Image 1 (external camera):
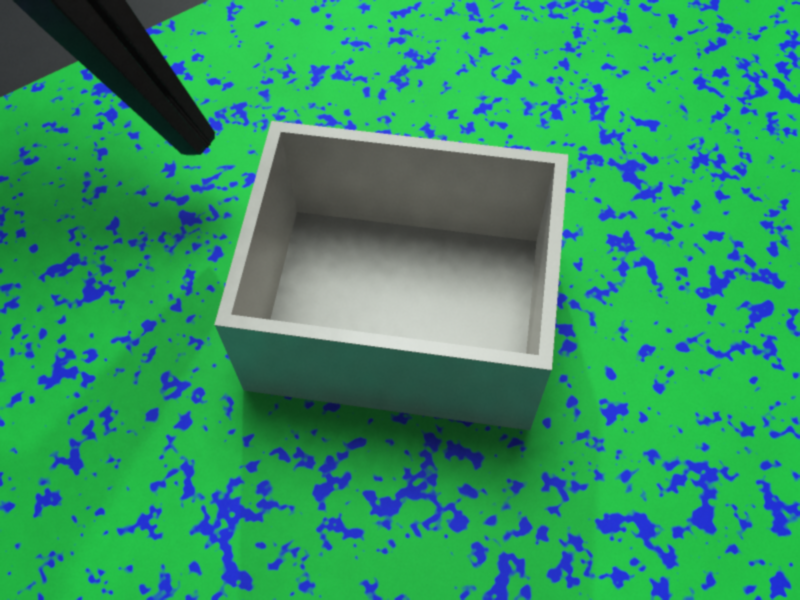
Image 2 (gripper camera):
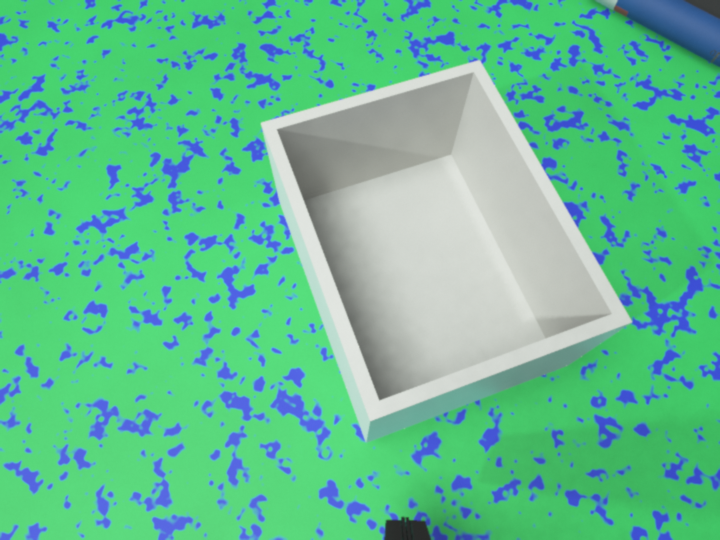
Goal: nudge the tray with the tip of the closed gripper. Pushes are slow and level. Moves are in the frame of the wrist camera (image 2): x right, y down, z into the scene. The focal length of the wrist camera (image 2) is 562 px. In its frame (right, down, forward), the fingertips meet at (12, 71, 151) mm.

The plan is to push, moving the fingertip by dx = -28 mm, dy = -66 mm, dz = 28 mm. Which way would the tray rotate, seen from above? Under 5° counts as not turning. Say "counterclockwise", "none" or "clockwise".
clockwise

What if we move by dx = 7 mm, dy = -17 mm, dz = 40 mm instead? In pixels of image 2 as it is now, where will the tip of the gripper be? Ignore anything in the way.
(416, 427)
